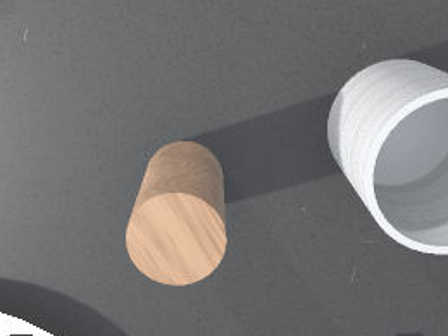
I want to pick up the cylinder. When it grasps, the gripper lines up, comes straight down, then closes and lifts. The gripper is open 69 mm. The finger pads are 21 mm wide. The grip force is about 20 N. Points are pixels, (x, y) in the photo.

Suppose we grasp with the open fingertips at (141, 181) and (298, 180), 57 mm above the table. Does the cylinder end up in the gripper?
No
